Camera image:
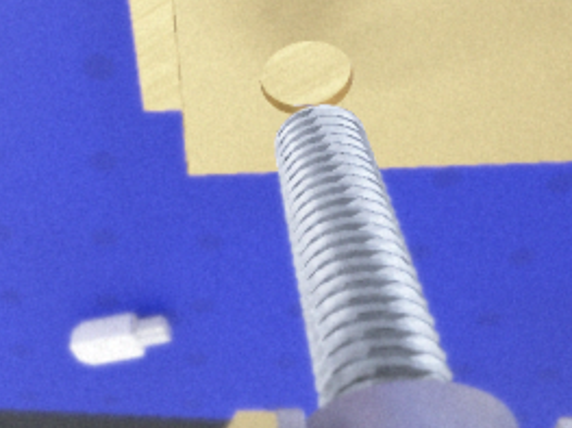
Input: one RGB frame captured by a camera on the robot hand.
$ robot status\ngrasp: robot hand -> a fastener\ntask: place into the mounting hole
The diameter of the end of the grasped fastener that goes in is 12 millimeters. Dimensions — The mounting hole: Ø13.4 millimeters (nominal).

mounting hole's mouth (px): (306, 79)
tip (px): (318, 139)
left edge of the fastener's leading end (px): (275, 148)
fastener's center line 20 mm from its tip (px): (348, 249)
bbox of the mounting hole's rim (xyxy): [260, 41, 353, 115]
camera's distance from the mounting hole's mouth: 10.7 cm
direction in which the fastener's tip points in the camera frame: [0.00, -0.57, 0.82]
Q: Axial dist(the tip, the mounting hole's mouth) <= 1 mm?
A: no
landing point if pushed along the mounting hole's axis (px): (307, 77)
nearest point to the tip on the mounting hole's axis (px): (318, 141)
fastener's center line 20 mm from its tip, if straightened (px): (341, 260)
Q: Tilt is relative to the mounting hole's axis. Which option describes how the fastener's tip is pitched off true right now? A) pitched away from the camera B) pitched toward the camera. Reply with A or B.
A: A
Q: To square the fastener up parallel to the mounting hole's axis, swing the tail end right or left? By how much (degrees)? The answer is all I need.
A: 3° left
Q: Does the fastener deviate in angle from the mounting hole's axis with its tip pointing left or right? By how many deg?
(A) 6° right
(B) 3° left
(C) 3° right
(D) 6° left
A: B
